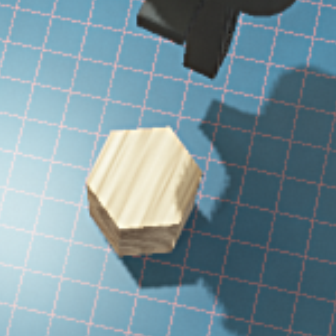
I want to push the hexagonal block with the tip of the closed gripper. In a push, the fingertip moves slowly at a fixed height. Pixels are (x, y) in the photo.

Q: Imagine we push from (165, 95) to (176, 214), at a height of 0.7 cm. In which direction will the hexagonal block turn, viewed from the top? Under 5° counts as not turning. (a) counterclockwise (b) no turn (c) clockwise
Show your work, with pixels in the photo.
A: In the photo, it goes mostly down.
The center of mass is at (142, 194). Projected to the push's height, it's at (141, 205).
The push's line passes right of the center of mass.
Pushing down, right of the center of mass, turns it clockwise.
Answer: c
